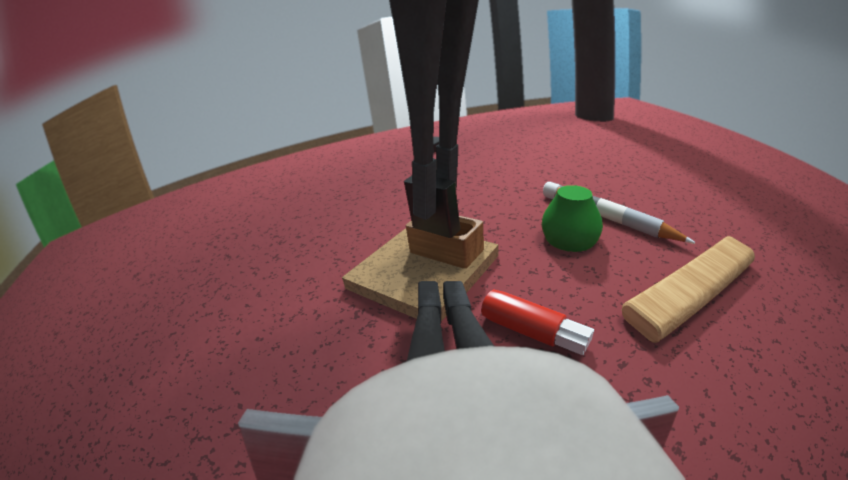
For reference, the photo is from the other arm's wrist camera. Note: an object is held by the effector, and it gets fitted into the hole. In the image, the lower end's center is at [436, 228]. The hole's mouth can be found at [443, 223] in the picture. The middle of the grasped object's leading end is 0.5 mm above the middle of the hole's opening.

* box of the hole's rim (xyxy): [412, 212, 475, 235]
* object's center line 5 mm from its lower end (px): [434, 220]
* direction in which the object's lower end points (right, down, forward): [0.15, 0.81, 0.57]
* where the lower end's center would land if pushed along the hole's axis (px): [436, 228]
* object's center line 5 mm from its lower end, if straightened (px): [435, 220]

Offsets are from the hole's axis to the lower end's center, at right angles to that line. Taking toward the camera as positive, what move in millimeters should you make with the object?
-6.0 mm

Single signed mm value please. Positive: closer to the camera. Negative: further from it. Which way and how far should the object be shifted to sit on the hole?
-6.0

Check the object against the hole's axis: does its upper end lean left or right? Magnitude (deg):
left, 1.8°

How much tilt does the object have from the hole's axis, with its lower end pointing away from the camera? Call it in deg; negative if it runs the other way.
2.7

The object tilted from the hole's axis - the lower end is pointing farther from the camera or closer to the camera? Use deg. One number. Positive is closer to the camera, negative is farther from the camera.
-2.7
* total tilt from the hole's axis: 3.2°
